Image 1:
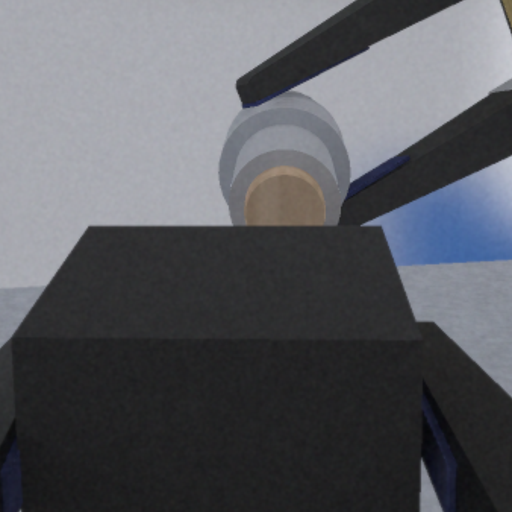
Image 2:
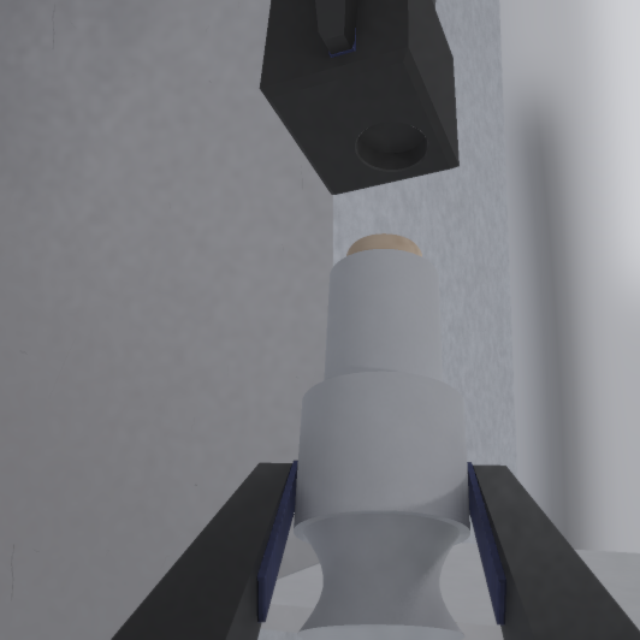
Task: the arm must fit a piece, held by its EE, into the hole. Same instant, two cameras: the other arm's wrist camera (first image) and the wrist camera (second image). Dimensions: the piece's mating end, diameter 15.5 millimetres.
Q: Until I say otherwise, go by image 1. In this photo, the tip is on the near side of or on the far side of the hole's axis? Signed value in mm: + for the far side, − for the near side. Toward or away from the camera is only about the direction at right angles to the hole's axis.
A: -5.1
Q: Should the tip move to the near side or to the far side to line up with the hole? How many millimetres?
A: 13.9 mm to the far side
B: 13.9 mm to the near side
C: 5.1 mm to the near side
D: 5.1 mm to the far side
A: D
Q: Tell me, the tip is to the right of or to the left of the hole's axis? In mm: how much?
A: right, 13.2 mm
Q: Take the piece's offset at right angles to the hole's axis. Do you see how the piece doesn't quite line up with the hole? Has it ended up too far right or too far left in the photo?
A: It's ended up too far right.
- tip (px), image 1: [284, 213]
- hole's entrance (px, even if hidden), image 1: [192, 310]
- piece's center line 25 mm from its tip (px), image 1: [284, 181]
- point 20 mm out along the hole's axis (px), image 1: [203, 266]
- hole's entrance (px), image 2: [391, 147]
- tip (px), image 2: [384, 254]
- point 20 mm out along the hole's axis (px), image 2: [391, 212]
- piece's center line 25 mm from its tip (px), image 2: [383, 365]
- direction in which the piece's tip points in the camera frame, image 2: [0.01, -0.85, 0.53]
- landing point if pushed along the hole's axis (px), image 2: [385, 107]
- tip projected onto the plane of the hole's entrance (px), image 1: [285, 288]
